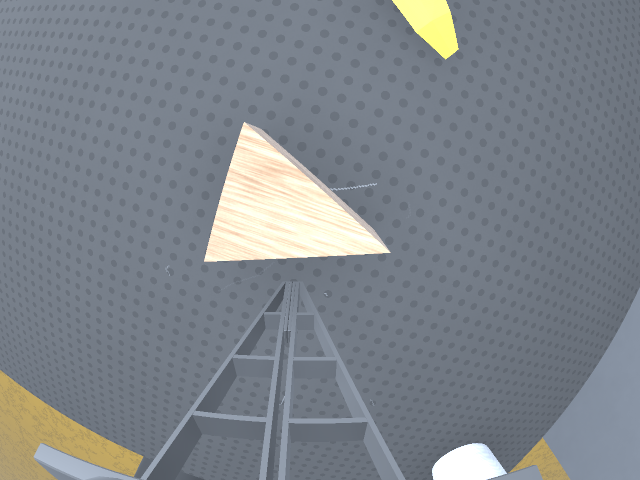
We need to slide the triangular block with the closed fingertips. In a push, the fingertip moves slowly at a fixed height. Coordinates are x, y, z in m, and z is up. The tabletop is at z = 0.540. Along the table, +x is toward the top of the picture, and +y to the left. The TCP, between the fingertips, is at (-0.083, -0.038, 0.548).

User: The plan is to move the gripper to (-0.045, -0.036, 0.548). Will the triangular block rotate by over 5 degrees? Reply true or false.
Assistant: false

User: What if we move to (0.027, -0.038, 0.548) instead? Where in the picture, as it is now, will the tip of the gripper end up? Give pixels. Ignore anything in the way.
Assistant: (290, 36)

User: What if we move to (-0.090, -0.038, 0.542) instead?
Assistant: (294, 296)
